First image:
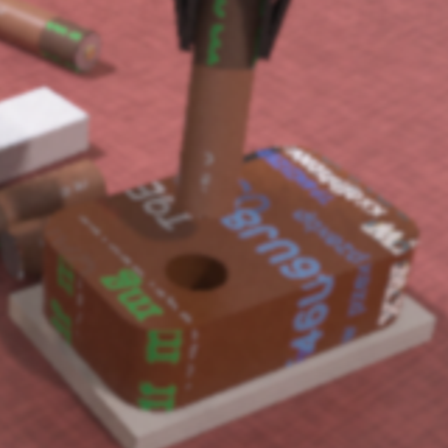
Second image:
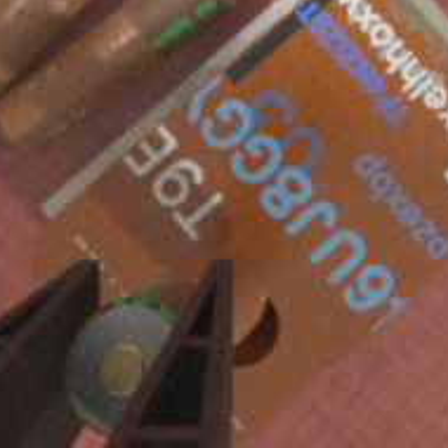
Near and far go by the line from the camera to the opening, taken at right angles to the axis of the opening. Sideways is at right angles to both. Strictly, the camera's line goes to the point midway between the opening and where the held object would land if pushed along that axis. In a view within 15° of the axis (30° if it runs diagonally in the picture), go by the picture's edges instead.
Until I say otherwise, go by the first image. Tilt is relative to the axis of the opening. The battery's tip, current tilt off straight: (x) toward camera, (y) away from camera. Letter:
x
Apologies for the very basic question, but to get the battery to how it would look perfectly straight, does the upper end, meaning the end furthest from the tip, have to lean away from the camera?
No
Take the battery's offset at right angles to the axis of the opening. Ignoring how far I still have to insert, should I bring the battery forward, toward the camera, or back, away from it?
I should bring it forward.
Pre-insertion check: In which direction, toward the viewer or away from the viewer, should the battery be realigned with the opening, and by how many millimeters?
Toward the viewer, 11 mm
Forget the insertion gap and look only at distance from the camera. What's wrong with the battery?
Too far from the camera.
